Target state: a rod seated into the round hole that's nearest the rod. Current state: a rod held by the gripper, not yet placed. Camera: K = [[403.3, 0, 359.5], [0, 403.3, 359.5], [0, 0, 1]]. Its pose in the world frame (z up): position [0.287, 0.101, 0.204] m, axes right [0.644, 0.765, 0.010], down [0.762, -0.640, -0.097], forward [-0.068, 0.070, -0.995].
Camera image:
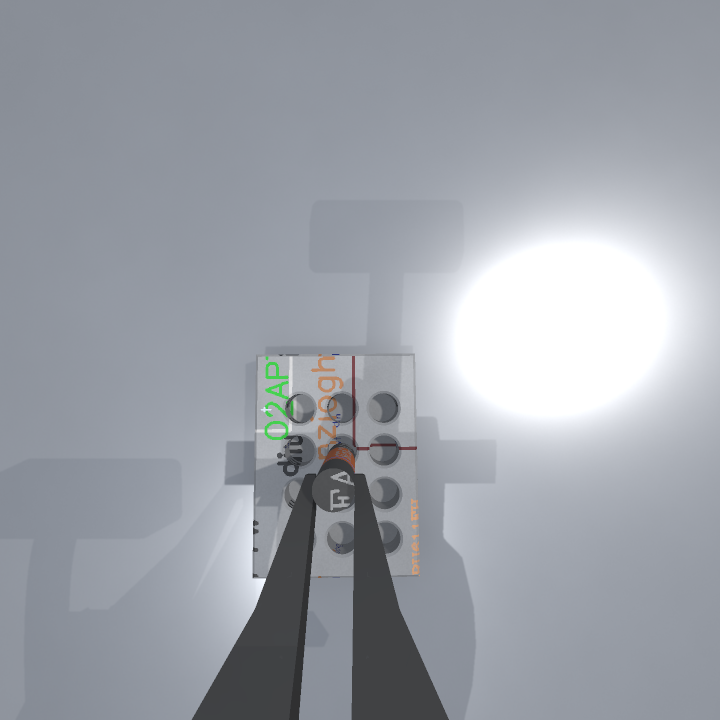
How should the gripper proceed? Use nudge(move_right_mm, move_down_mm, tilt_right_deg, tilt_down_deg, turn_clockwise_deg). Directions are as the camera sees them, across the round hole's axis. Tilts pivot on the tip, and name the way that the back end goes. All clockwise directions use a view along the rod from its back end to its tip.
nudge(-0.4, 0.0, 0, 0, 0)

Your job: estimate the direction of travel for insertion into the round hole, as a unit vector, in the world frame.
[0.00, 0.00, -1.00]

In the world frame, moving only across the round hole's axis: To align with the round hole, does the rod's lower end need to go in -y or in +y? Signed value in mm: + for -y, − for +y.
0.3

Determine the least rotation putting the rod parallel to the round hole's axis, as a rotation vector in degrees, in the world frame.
[0, 0, 0]

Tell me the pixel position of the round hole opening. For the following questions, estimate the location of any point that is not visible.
[341, 451]

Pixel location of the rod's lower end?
[341, 457]

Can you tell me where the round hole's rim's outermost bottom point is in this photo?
[341, 466]

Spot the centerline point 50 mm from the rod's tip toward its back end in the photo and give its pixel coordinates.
[334, 486]

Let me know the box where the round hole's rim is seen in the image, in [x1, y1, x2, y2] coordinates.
[327, 436, 356, 466]

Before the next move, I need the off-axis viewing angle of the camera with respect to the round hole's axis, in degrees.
7°

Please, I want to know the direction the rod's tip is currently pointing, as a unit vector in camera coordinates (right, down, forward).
[-0.01, 0.10, 1.00]

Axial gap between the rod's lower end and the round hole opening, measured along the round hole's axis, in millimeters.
Unclear from nearly end-on: probably 7 to 24 mm. A look from the side would settle it.

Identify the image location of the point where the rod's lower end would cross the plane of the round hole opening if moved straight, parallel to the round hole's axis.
[342, 451]
